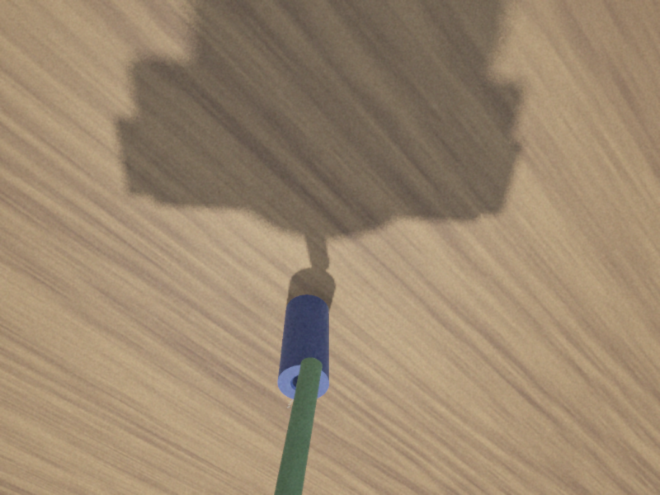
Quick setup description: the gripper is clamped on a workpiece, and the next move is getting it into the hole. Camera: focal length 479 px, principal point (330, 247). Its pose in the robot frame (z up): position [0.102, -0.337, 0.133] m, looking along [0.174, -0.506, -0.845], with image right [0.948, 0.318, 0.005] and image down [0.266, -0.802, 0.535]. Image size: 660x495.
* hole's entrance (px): (303, 383)
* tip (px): (311, 363)
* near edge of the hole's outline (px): (303, 375)
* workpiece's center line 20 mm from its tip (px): (300, 428)
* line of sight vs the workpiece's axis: 49°
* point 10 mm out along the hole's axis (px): (301, 412)
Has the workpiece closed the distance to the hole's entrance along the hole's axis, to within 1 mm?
yes
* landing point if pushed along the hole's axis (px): (311, 362)
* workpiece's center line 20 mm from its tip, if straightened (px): (309, 426)
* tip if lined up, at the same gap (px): (303, 384)
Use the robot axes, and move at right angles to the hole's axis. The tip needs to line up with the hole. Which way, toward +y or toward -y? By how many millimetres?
8.6 mm -y
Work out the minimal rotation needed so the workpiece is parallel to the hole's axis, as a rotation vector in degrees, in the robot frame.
[-5, 5, 0]
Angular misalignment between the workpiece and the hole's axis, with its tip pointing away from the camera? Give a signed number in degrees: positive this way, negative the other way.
-3
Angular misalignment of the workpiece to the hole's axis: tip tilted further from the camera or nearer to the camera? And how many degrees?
3° nearer
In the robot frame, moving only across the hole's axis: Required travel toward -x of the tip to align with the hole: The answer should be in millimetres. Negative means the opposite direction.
-0.2
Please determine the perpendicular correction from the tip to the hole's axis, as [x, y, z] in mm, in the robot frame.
[0.2, -8.6, 0.0]
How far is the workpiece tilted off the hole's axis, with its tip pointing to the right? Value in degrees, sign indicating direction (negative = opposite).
6
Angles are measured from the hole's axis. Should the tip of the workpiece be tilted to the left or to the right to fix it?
The tip should be tilted to the left.
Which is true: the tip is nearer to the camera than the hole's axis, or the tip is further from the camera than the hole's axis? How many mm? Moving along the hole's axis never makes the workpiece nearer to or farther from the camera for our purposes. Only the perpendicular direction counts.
8.4 mm nearer
